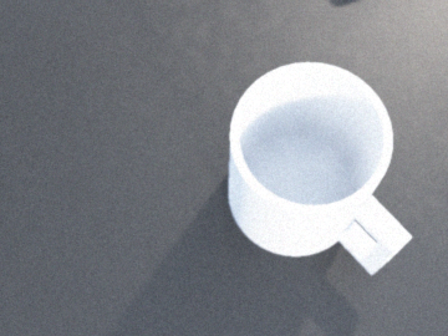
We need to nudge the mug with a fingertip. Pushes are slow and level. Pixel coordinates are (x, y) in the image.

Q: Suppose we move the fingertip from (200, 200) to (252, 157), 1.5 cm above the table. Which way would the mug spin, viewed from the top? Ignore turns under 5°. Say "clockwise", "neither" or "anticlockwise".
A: clockwise
